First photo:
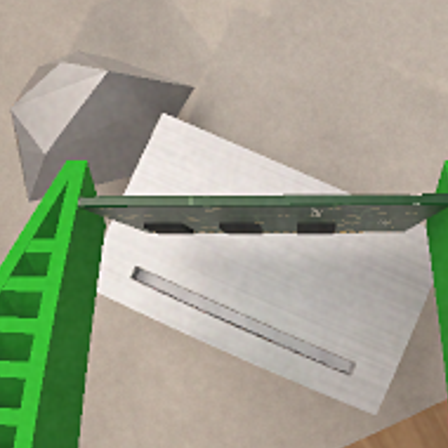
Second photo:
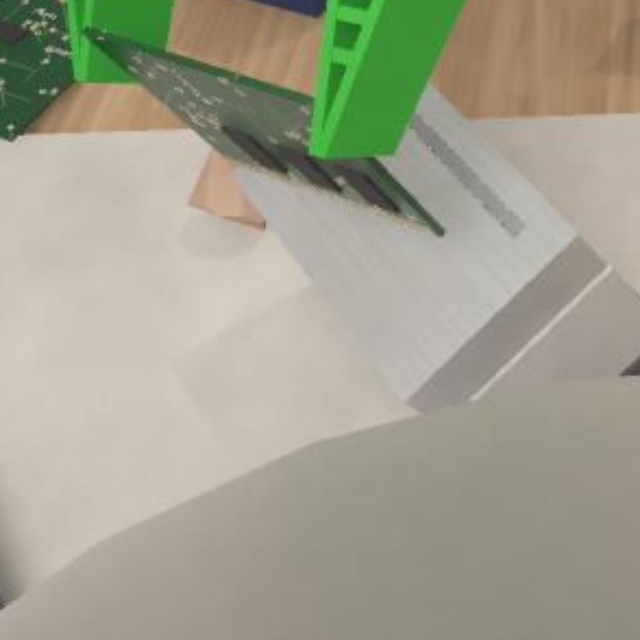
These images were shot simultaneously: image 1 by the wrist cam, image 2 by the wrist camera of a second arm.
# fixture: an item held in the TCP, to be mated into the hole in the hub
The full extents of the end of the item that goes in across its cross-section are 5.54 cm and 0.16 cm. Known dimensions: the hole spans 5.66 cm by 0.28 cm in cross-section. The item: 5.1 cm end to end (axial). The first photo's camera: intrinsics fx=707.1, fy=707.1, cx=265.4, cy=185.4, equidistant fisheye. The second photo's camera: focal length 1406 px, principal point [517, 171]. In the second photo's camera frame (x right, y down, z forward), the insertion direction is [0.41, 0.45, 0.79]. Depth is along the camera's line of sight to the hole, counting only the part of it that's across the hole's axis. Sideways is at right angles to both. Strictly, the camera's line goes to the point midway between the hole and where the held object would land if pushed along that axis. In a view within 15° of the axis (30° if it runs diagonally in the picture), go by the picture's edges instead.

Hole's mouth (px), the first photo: [242, 321]
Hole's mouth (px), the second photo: [442, 151]
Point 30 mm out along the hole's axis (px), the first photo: [237, 326]
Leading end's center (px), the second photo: [333, 195]

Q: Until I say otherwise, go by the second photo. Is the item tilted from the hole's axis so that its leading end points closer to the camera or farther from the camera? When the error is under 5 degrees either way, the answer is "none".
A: none

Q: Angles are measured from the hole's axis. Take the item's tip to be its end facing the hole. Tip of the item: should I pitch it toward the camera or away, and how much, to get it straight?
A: Toward, 3°
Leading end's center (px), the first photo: [275, 229]
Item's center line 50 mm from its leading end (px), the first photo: [262, 201]
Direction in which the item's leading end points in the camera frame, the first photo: [0.05, 0.14, 0.99]

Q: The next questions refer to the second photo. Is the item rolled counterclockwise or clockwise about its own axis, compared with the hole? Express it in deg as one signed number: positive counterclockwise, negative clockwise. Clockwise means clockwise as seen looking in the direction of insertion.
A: +24

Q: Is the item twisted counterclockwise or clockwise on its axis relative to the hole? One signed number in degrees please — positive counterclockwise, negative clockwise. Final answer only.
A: +24
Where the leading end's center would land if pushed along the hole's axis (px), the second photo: [369, 226]
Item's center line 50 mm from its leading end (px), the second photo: [195, 66]
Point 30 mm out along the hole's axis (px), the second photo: [371, 78]
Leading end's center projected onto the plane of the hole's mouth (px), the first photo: [274, 235]

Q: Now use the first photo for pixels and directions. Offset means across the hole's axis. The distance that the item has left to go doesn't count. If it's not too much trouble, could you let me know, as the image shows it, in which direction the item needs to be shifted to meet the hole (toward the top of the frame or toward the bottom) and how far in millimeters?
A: Toward the bottom of the frame, 20.3 mm

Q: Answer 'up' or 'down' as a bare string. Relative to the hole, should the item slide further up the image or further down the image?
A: down
